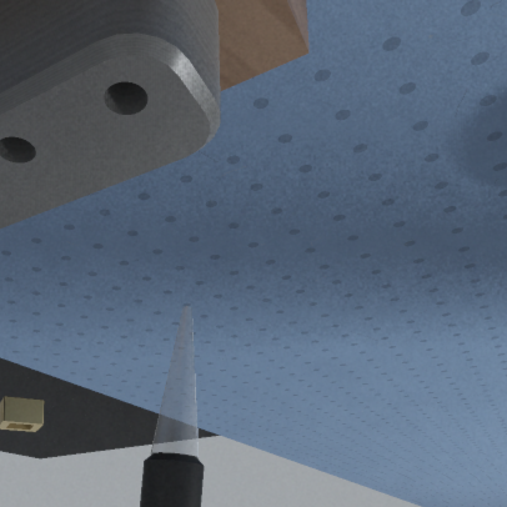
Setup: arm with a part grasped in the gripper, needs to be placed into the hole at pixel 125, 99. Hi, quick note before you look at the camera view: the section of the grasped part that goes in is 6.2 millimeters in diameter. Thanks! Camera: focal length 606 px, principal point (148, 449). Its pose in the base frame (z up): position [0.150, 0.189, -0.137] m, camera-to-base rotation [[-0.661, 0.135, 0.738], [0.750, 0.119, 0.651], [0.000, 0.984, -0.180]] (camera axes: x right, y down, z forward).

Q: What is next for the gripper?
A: Tilt the part's tail end 5 deg right and 3 deg towards the camera, pivoting on its tip. Shift the part 8.6 mm left and 5.1 mm away from the camera. Then slide it straight in.
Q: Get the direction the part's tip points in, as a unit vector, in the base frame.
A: [-0.10, 0.03, -0.99]
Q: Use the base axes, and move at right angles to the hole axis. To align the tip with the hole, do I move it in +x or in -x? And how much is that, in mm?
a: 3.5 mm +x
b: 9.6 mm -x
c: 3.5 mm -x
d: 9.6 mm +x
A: d
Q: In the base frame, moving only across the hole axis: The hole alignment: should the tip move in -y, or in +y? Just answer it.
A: -y
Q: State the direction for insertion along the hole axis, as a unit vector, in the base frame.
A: [0.00, 0.00, -1.00]
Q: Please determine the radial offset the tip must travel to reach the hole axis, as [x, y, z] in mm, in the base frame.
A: [9.6, -2.9, 0.0]
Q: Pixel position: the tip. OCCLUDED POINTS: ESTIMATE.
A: (187, 307)
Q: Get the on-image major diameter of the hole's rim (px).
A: 44
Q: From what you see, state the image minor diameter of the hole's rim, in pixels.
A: 33
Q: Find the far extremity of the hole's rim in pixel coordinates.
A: (126, 115)
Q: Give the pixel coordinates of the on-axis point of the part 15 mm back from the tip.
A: (177, 419)
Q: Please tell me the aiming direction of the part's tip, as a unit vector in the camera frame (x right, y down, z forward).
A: [0.09, -0.99, 0.13]
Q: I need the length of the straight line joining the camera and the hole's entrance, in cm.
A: 10.6 cm
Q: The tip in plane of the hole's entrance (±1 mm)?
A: no
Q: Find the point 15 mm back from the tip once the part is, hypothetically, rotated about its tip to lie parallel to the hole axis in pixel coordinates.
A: (188, 418)
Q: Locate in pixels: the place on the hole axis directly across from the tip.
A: (124, 323)
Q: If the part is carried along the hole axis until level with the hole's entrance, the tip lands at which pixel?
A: (184, 71)
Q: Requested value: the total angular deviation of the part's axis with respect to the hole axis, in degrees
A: 6
